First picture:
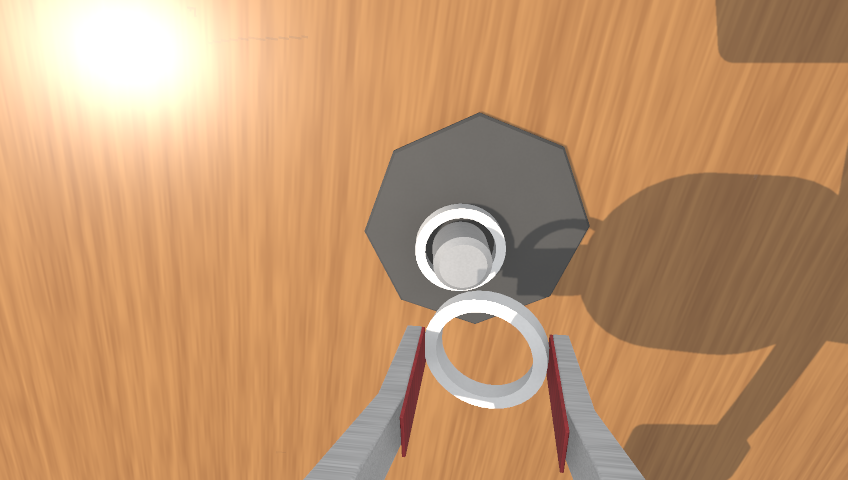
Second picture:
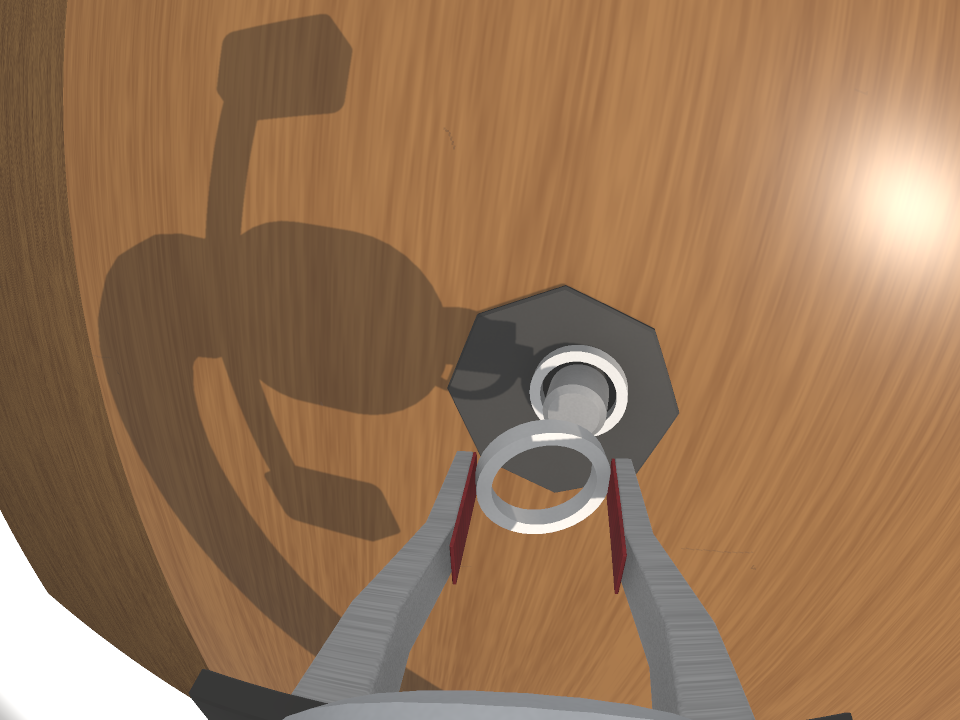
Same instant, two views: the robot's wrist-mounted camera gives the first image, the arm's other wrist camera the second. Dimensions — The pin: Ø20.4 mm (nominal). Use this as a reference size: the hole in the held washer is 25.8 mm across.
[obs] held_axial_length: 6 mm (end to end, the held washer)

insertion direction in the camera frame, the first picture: [-0.01, -0.40, 0.92]
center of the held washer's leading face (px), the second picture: [541, 472]
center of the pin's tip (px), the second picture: [573, 416]
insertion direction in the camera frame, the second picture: [0.27, -0.43, 0.86]

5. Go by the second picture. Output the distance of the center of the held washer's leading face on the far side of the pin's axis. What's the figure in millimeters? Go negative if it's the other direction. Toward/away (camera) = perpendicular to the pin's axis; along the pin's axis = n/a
-5

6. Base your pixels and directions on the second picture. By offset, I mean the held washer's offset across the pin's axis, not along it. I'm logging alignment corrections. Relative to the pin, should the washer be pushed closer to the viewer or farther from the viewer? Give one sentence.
It should be pushed farther from the viewer.
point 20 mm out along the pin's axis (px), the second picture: [564, 453]
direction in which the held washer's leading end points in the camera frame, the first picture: [0.32, -0.35, 0.88]
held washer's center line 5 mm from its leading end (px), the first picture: [483, 355]
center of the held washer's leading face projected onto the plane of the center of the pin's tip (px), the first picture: [474, 280]
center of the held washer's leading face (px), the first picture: [487, 344]
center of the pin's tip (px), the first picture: [463, 266]
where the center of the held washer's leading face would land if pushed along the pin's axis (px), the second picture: [562, 400]

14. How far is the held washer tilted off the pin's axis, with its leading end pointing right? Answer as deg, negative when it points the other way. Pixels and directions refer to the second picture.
-19

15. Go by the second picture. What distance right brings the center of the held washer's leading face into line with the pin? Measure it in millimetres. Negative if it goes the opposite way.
5

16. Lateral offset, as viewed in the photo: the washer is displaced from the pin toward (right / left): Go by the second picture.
Left
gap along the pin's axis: 37 mm

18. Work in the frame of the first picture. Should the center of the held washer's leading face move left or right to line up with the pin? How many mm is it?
left, 3 mm

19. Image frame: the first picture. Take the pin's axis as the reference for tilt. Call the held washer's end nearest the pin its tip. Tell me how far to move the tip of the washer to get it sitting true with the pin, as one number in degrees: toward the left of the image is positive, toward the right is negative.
18°
